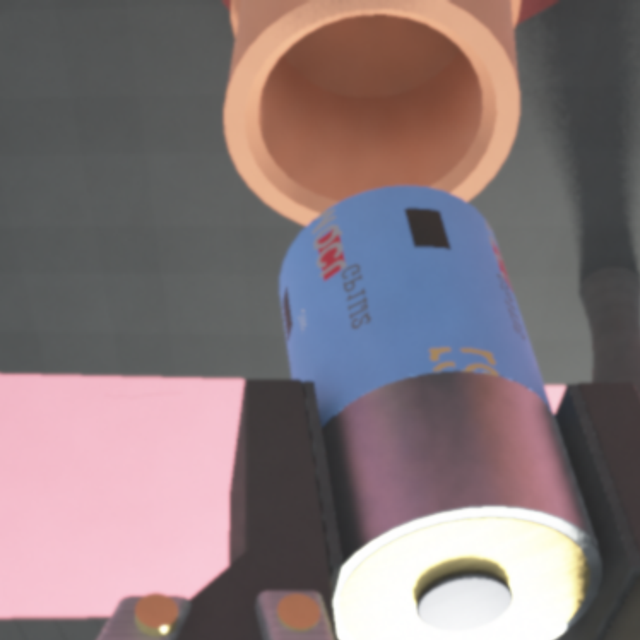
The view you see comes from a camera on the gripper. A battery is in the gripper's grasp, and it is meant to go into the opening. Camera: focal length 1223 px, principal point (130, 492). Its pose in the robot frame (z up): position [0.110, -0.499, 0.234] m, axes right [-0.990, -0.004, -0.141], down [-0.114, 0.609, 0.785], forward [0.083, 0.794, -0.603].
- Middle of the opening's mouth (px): (368, 122)
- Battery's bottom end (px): (387, 274)
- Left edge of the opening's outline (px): (257, 126)
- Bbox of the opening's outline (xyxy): [257, 21, 482, 210]
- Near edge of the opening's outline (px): (370, 21)
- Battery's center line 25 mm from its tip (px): (413, 388)
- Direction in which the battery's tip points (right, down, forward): [-0.01, -0.75, 0.66]
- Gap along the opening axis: 24 mm
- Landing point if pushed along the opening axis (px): (389, 174)

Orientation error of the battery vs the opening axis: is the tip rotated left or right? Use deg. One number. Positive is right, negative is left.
-9

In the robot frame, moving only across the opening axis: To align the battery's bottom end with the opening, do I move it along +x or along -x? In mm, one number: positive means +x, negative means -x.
5

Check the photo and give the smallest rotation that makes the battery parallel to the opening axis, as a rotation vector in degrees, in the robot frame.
[-4, 9, 0]

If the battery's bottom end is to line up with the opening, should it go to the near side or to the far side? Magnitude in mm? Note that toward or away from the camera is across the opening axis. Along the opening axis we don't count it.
10 mm to the near side

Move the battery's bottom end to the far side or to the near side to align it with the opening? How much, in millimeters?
10 mm to the near side

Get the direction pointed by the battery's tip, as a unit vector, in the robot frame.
[0.15, 0.06, -0.99]

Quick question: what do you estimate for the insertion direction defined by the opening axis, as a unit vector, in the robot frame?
[0.00, 0.00, -1.00]

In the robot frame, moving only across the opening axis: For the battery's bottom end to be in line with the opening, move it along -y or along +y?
-y

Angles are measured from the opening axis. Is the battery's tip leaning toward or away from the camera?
It's leaning away from the camera.
